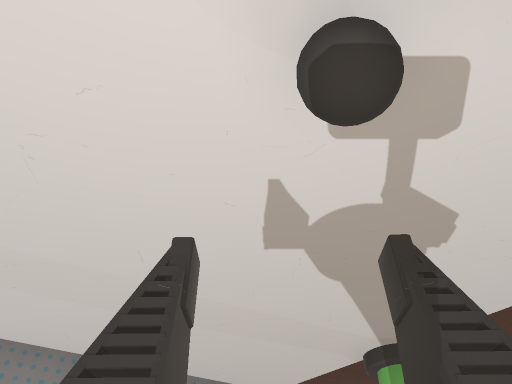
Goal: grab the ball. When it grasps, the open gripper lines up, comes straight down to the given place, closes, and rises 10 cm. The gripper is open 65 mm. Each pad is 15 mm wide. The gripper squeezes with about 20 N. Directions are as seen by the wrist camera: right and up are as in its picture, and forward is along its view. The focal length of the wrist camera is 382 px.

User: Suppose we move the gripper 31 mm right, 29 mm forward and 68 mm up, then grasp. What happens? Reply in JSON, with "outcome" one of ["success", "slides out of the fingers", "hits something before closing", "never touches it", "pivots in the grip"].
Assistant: {"outcome": "success"}

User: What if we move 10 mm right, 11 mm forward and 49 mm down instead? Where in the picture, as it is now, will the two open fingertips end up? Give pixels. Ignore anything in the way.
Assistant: (227, 373) and (398, 371)

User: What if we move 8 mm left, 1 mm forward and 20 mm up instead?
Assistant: (175, 195) and (358, 192)
